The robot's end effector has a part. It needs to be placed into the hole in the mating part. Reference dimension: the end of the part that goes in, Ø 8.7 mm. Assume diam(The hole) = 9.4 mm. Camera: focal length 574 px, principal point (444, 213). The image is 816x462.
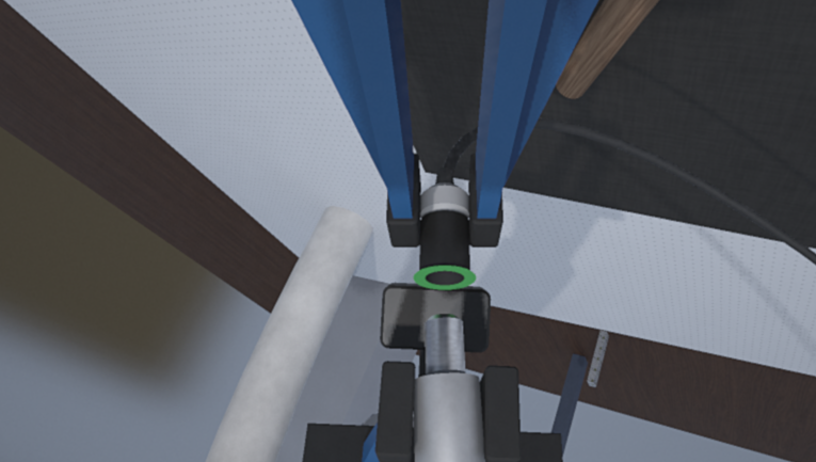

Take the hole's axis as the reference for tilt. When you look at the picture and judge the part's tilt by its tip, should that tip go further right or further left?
The tip should go further right.
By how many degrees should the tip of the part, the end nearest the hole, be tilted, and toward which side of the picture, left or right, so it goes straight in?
3° to the right
